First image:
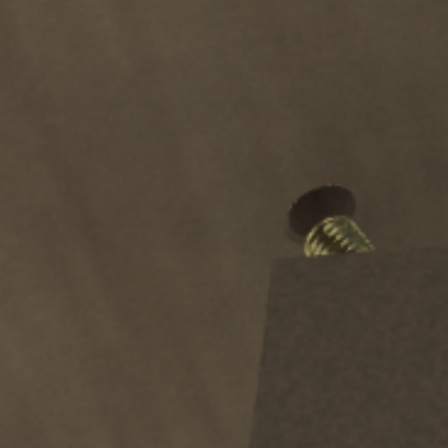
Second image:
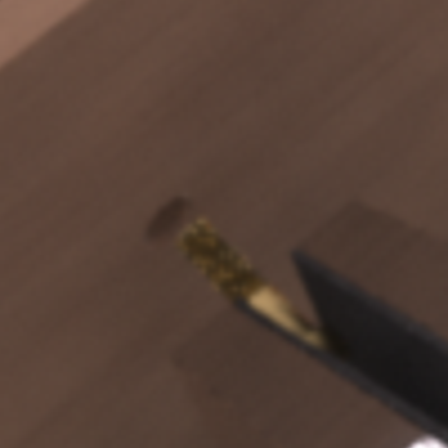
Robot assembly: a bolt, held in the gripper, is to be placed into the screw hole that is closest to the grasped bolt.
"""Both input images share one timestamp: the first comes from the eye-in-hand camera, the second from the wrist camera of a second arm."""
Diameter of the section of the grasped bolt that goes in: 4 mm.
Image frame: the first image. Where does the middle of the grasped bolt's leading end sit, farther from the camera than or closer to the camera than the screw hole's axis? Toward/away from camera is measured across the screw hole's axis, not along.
closer

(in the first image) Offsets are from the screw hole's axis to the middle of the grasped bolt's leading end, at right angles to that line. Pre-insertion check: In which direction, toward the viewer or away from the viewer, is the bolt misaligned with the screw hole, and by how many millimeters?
Toward the viewer, 0.6 mm

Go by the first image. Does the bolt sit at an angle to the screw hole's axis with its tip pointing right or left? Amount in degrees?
11° left

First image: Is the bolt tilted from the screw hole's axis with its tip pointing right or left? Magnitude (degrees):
11° left
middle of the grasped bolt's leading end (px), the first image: [328, 236]
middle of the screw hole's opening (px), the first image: [324, 216]
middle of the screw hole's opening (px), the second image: [168, 222]
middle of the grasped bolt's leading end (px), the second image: [189, 232]
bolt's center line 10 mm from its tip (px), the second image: [264, 307]
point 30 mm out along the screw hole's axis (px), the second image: [393, 424]
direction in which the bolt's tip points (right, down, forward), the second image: [-0.70, -0.70, 0.11]
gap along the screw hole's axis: 2.4 mm
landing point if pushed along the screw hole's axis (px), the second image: [172, 216]
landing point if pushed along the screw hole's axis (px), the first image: [318, 212]
